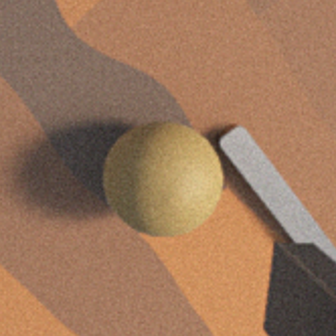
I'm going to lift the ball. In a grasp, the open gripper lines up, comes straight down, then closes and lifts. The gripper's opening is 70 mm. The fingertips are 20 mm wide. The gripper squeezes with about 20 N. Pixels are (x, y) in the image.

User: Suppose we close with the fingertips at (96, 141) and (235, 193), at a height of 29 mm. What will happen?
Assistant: It's held firmly, and lifts cleanly.
